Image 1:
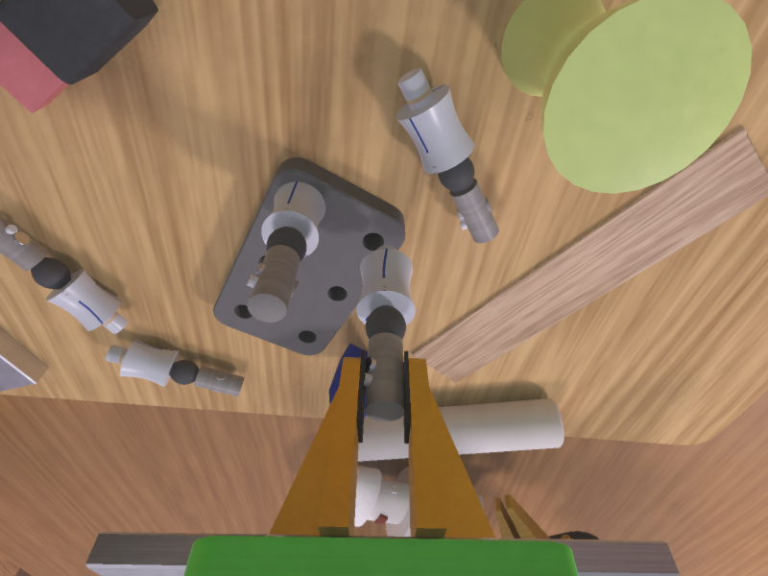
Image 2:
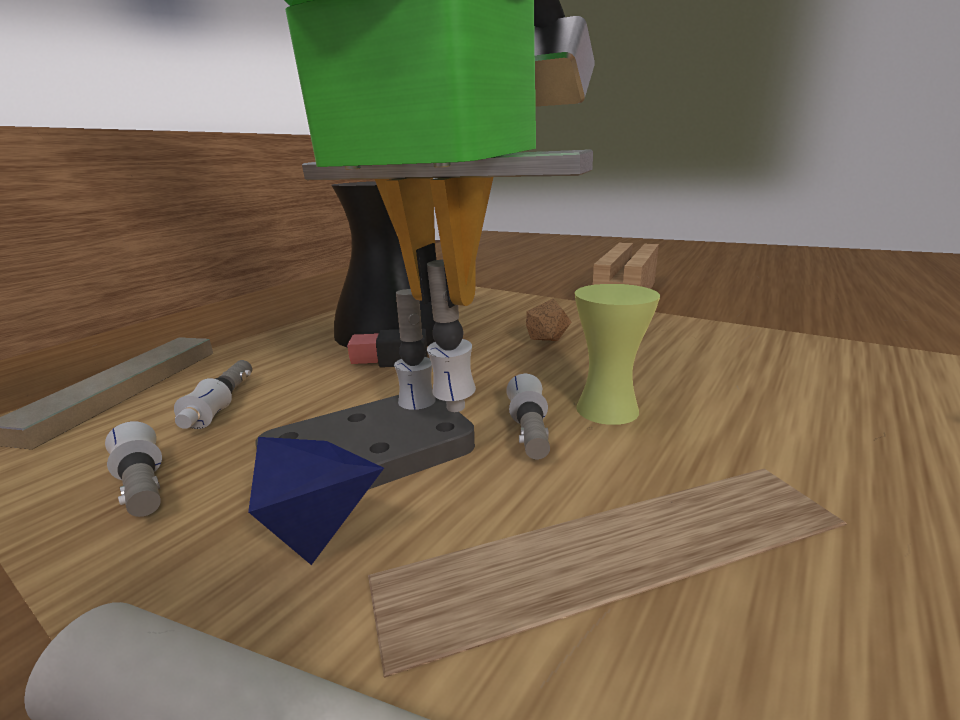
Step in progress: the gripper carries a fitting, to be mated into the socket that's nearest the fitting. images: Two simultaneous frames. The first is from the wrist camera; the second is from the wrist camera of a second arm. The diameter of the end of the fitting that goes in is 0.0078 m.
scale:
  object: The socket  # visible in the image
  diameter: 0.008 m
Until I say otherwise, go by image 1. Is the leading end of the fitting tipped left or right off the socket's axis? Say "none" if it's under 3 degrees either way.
none
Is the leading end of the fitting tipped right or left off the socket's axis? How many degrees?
0 degrees
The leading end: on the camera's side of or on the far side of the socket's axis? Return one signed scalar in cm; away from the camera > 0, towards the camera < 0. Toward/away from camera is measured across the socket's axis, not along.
-0.2
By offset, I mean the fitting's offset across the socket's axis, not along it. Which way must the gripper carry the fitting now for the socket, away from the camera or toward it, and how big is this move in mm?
Away from the camera, 2 mm.
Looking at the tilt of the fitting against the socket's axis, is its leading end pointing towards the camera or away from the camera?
towards
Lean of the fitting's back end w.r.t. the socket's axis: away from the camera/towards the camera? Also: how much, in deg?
away, 4 degrees
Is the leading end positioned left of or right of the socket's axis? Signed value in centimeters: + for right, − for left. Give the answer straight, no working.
+0.5
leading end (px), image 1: [386, 253]
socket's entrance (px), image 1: [373, 241]
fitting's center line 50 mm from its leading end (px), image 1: [385, 372]
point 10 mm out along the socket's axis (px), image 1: [372, 257]
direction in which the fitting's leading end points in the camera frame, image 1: [0.01, -0.70, 0.72]
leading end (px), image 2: [456, 407]
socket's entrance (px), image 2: [445, 426]
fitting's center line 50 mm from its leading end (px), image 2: [443, 293]
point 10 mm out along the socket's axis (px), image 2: [443, 406]
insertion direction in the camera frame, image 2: [0.03, 0.92, 0.38]
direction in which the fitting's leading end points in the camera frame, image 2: [0.07, 0.89, 0.44]
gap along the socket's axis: 1.0 cm
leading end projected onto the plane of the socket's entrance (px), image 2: [457, 427]
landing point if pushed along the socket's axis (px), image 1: [386, 237]
